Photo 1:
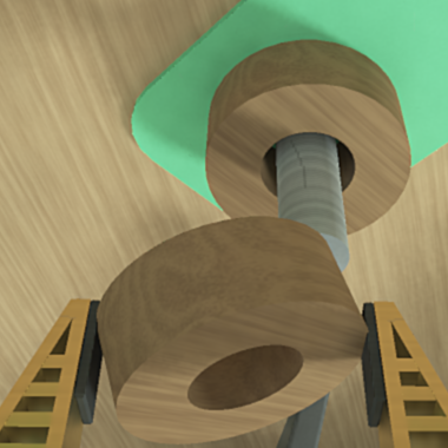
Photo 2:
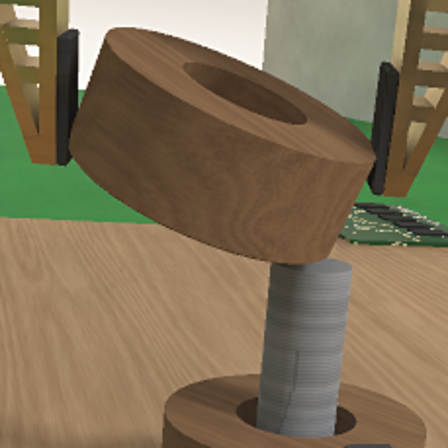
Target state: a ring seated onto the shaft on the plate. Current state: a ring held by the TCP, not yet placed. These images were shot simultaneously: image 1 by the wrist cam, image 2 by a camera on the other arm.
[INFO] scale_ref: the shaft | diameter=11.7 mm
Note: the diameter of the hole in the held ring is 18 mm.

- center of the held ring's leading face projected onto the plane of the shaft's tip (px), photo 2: (199, 253)
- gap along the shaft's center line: 8.5 mm
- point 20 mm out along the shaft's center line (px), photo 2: (326, 121)
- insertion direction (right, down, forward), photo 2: [-0.10, 0.95, 0.30]

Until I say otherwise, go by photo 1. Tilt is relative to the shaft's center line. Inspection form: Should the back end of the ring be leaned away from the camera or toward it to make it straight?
The back end should be leaned 10° toward the camera.
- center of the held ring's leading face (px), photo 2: (203, 193)

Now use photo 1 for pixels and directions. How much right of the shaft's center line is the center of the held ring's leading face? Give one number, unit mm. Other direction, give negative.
-16.0

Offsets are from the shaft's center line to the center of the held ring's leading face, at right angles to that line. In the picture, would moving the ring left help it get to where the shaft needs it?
No
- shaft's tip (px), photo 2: (311, 263)
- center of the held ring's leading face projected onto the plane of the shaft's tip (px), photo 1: (219, 256)

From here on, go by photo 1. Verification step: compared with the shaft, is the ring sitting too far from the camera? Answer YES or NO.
NO

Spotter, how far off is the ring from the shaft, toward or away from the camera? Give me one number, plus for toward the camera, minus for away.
+0.7 mm
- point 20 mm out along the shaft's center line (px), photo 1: (322, 355)
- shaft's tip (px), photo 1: (314, 258)
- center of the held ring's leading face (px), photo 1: (217, 295)
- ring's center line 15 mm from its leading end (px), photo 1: (245, 377)

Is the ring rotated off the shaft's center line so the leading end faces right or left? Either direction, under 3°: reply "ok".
left
